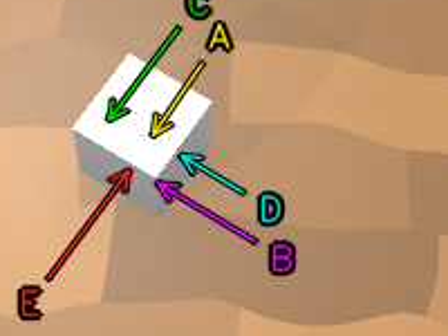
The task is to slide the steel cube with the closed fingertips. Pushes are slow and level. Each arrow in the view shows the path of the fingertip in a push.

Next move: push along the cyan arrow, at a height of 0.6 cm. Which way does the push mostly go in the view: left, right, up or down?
left

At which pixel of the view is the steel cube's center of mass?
(144, 137)

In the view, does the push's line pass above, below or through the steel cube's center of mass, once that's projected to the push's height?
Above it

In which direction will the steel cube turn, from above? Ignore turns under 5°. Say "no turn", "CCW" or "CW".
CCW
